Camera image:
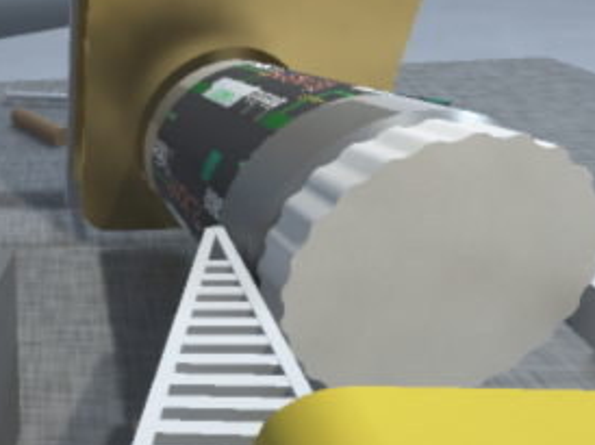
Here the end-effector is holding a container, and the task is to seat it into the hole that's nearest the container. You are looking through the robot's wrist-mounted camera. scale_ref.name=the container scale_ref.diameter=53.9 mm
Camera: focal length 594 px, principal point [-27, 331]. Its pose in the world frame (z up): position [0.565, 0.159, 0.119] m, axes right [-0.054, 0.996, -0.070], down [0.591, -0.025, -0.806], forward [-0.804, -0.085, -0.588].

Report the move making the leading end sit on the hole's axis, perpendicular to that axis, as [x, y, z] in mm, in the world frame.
[0.0, 0.4, 1.2]
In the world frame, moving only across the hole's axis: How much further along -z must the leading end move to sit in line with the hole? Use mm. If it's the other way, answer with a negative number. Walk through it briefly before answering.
Move right ≈ 0.3 mm, along [0.00, 1.00, -0.07]
Move toward the bottom of the picture ≈ -1.2 mm, along [0.00, -0.07, -1.00]
z: 0.3 × -0.07 + -1.2 × -1.0 = 1.2 mm
=> -1.2
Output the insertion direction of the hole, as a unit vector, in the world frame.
[-1.00, 0.00, 0.00]
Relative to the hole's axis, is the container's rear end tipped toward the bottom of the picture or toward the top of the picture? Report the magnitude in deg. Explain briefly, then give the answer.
Leading end at [220, 142]
50 mm back along its center line: [273, 177]
If it were straight, that would be at [268, 200]
The difference has a component of 23.1 px toward the top of the picture
At about 3.47 px/mm, that's 23.1 / 3.47 = 6.7 mm
Its rear end leans asin(6.7 / 50) = 8° that way, so its leading end points toward the bottom of the picture
=> 8 deg up
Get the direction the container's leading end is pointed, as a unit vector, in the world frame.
[-0.99, 0.00, -0.13]
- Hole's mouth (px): [217, 133]
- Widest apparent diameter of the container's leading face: 157 px
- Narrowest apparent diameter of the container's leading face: 131 px
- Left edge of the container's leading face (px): [149, 140]
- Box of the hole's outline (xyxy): [135, 46, 302, 207]
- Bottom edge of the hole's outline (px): [199, 207]
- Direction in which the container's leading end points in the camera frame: [0.06, -0.48, 0.88]
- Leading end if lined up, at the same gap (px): [221, 138]
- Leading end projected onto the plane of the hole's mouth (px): [215, 137]
